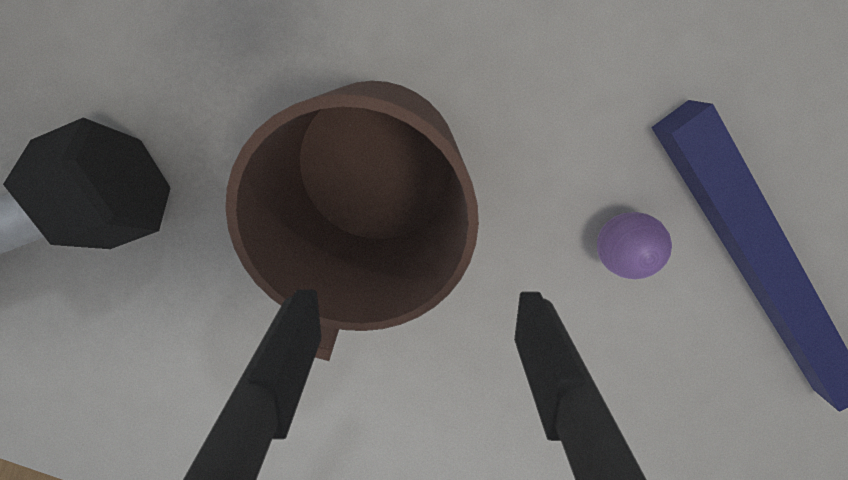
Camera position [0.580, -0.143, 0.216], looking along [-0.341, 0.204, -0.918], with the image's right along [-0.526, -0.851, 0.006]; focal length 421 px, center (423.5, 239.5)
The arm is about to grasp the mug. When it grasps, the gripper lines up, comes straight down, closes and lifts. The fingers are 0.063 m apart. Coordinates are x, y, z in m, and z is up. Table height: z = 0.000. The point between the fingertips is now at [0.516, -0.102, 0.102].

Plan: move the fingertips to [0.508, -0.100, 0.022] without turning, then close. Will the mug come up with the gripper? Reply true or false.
false
